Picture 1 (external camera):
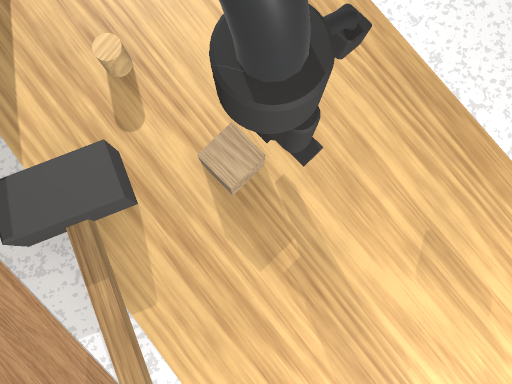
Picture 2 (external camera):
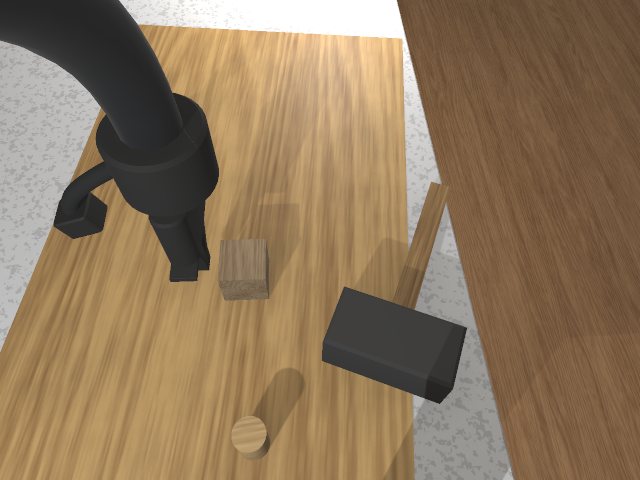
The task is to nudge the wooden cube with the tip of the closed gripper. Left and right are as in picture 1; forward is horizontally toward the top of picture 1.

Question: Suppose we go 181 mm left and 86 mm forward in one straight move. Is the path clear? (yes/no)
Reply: no
